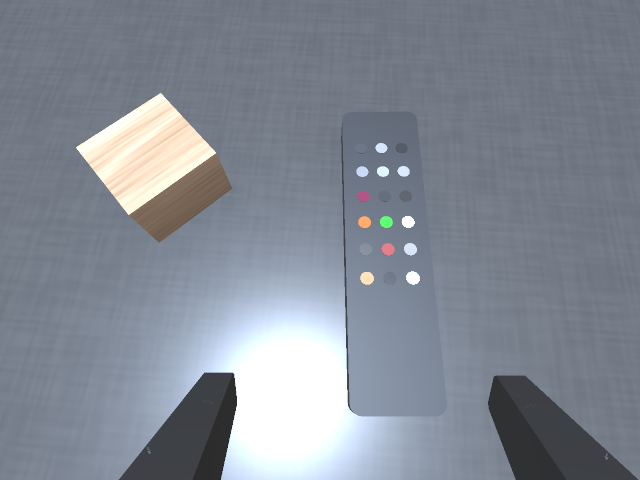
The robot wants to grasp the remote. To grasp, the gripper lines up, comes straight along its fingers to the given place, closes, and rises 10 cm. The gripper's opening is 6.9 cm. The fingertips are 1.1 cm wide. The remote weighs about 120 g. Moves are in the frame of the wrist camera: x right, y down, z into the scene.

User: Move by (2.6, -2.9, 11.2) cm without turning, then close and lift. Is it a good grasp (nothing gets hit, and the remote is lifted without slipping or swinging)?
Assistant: Yes.

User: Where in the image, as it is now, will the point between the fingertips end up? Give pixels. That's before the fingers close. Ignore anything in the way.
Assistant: (388, 259)

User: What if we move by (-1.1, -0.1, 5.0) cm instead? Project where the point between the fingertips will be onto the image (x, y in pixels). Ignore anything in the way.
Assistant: (322, 337)

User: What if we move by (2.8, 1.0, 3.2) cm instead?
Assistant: (432, 381)

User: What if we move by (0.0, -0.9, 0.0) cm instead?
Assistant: (362, 356)

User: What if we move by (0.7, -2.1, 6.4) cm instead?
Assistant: (362, 284)
